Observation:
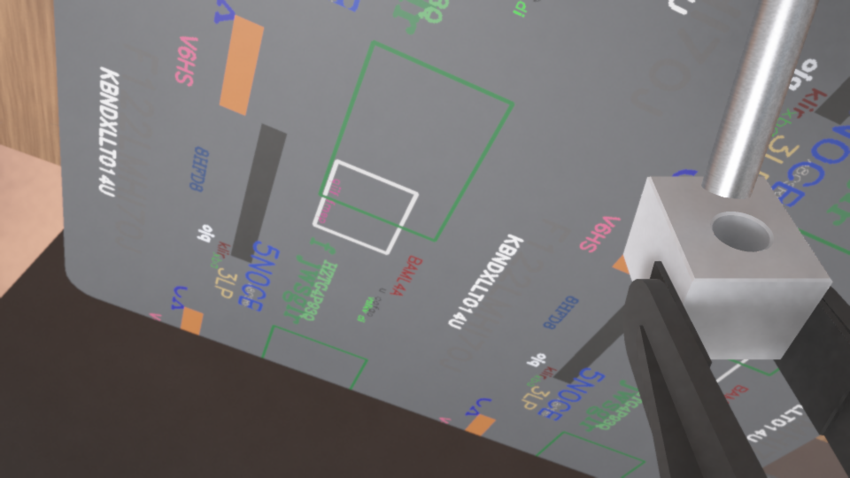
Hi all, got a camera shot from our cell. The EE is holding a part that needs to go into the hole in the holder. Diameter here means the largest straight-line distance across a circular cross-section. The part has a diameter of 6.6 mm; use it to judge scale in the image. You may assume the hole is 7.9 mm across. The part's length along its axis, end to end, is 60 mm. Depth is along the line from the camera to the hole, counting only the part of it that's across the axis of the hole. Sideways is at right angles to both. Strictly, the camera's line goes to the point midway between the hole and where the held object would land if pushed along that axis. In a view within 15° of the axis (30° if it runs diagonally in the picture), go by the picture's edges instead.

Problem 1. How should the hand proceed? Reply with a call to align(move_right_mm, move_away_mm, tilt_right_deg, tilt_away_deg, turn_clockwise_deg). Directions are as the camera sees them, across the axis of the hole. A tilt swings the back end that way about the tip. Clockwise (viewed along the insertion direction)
align(4.1, -0.4, 5, -18, 0)
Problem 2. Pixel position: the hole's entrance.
(741, 231)
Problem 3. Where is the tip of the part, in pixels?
(725, 190)
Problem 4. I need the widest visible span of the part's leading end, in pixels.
51
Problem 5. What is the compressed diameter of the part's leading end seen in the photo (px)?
13
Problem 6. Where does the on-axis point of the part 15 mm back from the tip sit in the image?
(760, 83)
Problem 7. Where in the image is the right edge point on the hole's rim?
(770, 241)
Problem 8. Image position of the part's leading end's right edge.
(751, 196)
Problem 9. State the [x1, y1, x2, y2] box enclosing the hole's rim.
[713, 213, 771, 249]
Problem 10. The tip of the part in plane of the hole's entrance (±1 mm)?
no
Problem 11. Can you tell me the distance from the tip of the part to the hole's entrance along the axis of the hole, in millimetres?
6
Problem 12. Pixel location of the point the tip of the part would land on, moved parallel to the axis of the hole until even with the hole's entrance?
(713, 219)
